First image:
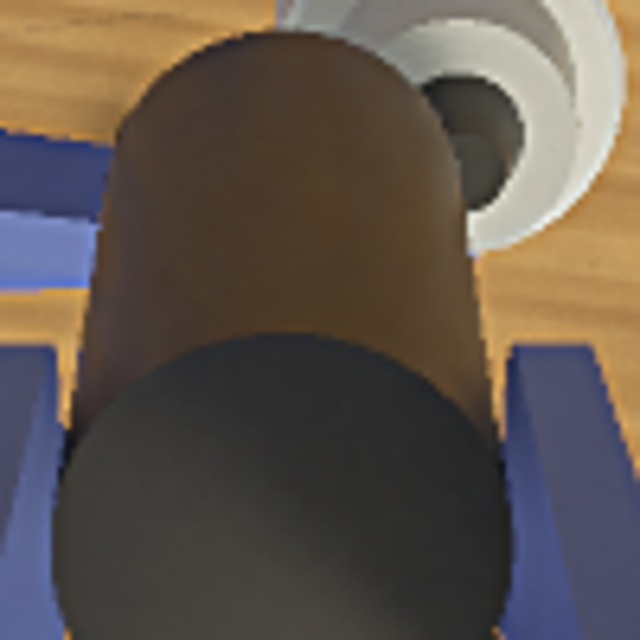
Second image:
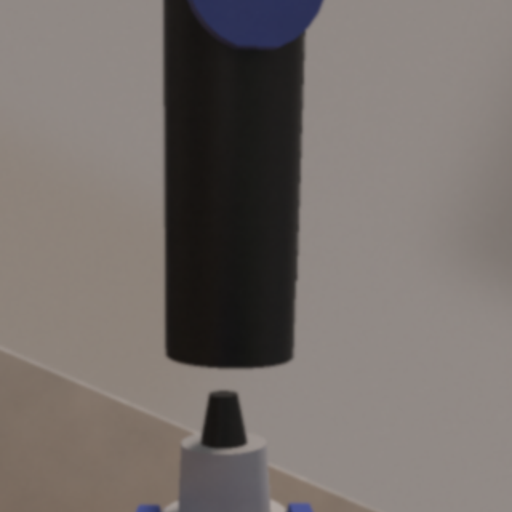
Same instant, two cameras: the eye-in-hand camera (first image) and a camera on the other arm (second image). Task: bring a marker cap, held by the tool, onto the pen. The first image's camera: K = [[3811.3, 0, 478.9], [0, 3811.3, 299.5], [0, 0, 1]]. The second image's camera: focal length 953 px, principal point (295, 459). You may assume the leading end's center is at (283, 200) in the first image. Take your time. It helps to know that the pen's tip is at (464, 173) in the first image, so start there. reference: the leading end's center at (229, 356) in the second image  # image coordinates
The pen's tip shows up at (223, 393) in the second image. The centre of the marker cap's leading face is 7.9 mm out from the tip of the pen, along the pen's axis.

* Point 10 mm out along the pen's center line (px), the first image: (473, 221)
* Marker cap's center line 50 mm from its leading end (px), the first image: (282, 543)
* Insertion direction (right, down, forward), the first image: [-0.05, -0.29, 0.96]
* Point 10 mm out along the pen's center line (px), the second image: (222, 331)
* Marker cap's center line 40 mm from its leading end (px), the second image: (233, 66)
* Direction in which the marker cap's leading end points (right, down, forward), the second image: [-0.03, 0.96, 0.29]
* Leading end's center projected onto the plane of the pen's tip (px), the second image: (230, 408)
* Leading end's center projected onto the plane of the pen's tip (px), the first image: (283, 162)
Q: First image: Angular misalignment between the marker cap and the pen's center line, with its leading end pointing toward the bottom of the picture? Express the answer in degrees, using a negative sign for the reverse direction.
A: -1
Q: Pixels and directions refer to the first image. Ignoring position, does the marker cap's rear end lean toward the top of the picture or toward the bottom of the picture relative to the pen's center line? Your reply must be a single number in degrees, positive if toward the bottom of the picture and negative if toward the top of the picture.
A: 1
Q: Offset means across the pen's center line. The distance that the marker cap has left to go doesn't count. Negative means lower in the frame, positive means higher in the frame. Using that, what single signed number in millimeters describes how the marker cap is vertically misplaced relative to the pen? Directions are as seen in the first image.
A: +0.7 mm
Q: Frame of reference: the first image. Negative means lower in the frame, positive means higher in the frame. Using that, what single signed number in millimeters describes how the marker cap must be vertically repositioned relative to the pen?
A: -0.7 mm
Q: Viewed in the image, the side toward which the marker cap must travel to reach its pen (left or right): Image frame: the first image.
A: Right
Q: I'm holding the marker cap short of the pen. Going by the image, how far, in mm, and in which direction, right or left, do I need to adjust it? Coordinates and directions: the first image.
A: 10.1 mm, right
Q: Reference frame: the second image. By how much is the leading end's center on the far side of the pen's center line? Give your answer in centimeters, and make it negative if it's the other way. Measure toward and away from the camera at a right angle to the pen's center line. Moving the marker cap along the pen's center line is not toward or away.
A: -1.00
